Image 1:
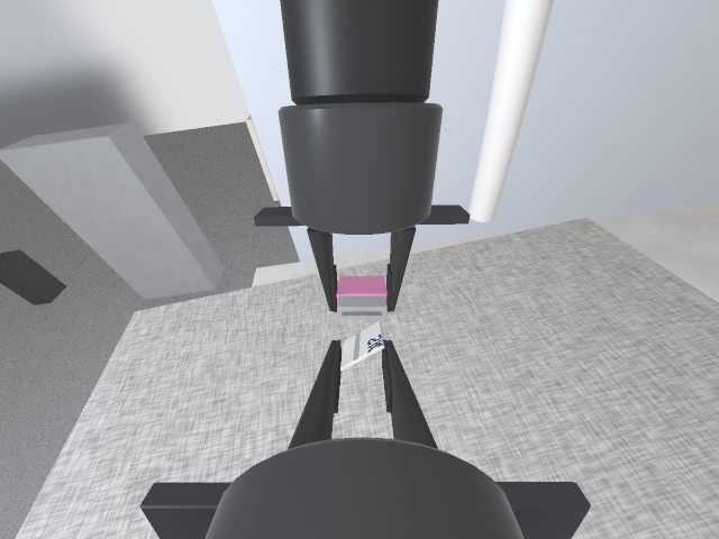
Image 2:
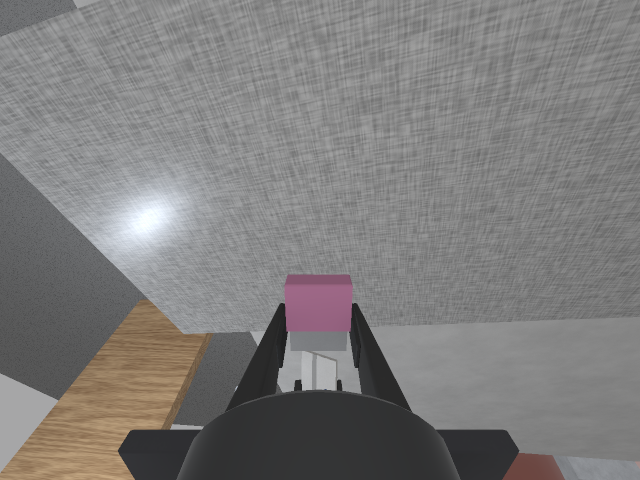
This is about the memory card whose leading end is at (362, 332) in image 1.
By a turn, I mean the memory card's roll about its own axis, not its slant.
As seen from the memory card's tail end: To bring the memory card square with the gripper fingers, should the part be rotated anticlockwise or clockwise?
clockwise

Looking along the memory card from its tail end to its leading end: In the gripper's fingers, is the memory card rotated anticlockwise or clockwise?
anticlockwise
